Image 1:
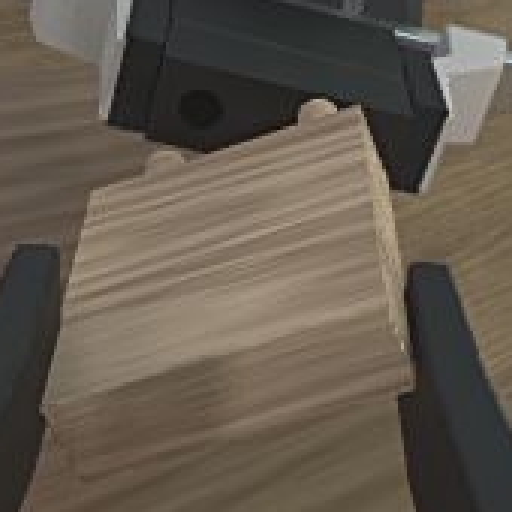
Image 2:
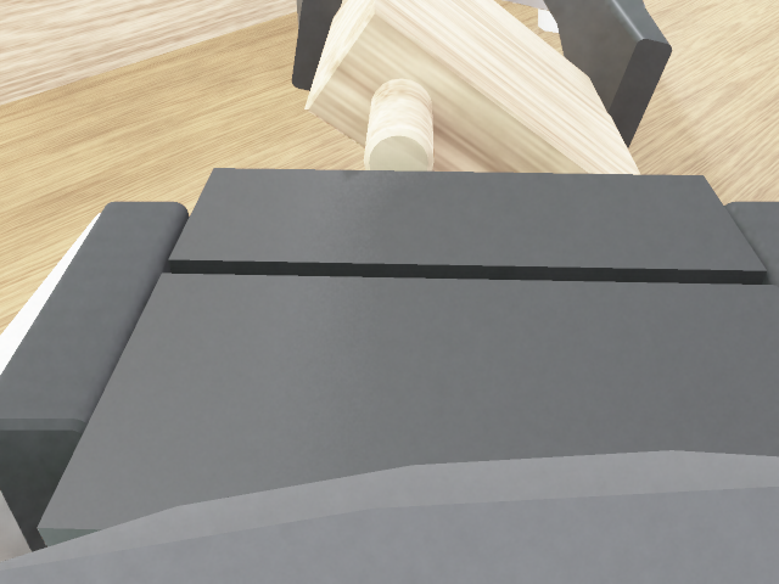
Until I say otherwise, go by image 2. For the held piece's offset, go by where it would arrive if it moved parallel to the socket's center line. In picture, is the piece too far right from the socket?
Yes
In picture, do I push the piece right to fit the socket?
No
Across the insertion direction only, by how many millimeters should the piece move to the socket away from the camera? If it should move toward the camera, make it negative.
-2.8 mm
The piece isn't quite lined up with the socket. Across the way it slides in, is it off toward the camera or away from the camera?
away
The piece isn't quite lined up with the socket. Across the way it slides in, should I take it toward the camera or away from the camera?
toward
